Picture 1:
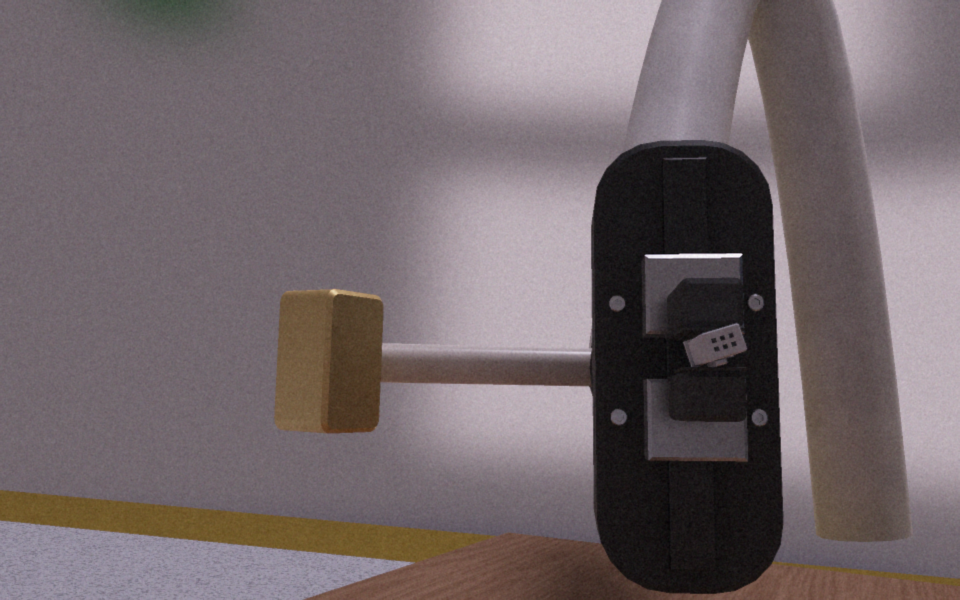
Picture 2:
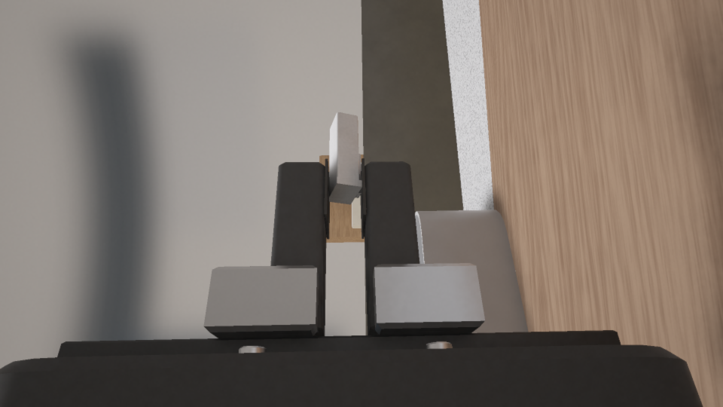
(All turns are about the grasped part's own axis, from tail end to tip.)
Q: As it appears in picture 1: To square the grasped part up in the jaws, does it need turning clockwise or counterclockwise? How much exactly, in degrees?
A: 17° clockwise
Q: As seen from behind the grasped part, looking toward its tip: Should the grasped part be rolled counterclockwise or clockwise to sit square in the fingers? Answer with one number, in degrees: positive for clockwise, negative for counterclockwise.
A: -17
